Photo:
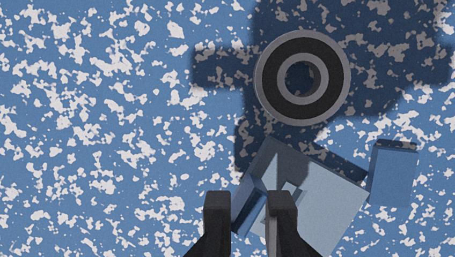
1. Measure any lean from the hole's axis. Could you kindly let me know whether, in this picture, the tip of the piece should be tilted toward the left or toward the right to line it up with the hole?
The tip should be tilted toward the right.
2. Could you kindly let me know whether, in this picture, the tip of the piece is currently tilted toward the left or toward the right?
The tip is tilted toward the left.
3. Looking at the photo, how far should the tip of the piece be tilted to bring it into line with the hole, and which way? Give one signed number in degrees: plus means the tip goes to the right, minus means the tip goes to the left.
3°
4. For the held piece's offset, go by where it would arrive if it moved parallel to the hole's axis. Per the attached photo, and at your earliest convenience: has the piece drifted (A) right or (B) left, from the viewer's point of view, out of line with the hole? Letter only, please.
B
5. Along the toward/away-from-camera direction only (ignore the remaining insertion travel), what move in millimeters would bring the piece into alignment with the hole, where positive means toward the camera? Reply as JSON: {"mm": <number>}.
{"mm": -9.5}
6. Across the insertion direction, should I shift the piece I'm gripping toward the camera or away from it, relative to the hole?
I should shift it away from the camera.
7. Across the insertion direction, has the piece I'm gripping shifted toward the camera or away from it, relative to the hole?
It has shifted toward the camera.
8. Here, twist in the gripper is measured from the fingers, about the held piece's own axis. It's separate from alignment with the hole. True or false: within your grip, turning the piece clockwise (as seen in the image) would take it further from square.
True
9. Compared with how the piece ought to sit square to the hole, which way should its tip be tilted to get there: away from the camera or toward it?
Toward it
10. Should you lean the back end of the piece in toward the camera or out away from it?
away
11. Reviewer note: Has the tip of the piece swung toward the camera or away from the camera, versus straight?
The tip has swung 5° away from the camera.
